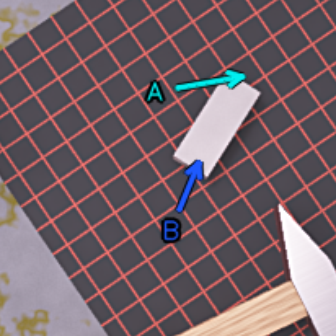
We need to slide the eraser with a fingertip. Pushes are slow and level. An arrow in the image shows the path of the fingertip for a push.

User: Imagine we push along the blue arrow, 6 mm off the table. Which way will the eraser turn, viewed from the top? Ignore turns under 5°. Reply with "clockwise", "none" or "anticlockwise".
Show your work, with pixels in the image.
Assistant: The push goes from [179, 209] to [198, 163].
In the image, it goes mostly up.
The center of mass is at [216, 126].
The push's line passes through the center of mass.
Pushing up, through the center of mass, slides it with almost no turn.
Answer: none
